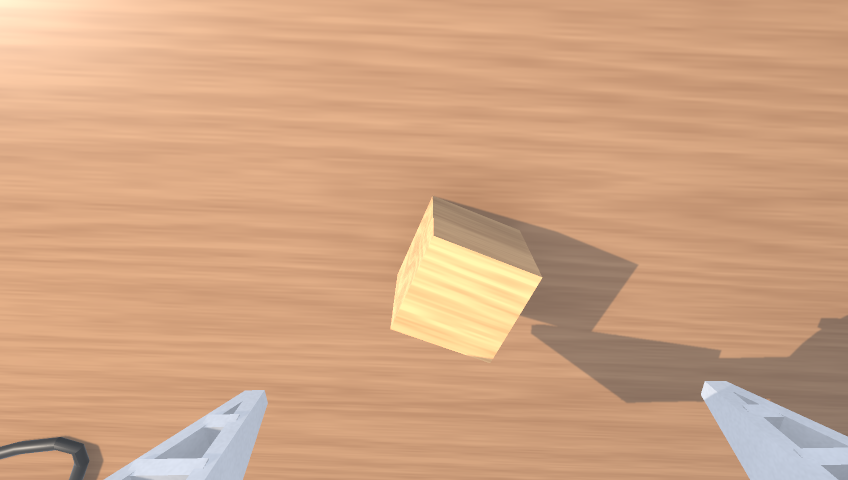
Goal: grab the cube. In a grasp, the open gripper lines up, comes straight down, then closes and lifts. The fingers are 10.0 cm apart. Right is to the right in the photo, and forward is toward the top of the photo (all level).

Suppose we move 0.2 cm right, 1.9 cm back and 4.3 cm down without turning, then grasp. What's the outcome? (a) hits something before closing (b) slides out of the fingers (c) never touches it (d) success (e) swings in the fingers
b

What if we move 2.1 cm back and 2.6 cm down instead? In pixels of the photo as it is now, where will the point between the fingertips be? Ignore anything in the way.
(468, 381)

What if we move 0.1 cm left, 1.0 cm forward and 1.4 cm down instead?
(472, 320)

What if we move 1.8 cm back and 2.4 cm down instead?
(469, 378)

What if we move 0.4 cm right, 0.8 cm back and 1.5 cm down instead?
(489, 374)

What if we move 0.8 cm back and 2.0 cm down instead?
(472, 361)
